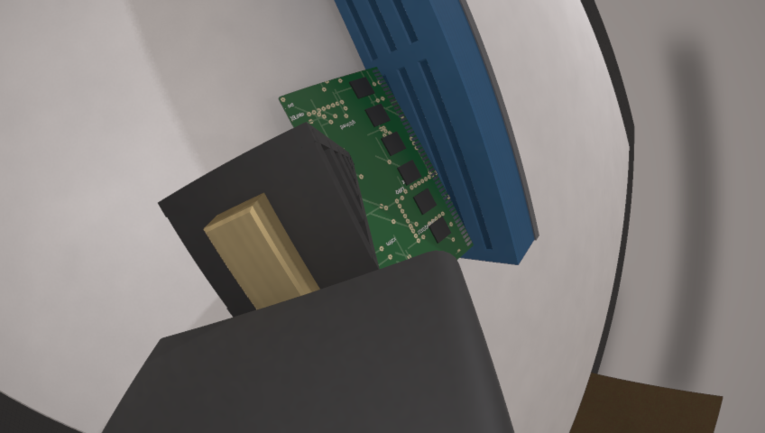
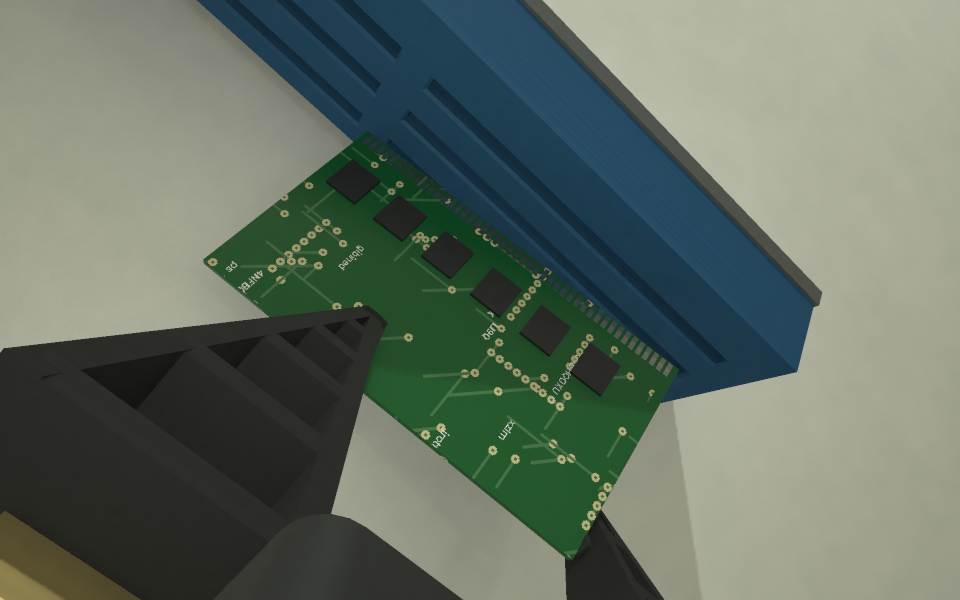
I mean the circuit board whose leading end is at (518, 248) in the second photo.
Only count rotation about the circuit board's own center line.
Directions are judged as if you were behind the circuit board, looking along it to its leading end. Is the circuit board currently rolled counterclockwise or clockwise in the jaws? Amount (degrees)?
16° counterclockwise
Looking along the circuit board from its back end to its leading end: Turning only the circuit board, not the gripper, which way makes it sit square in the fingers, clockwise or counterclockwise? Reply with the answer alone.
Clockwise
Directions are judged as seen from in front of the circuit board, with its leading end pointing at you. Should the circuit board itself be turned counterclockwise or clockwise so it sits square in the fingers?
Counterclockwise
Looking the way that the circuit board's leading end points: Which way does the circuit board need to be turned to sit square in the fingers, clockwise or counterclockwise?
Clockwise
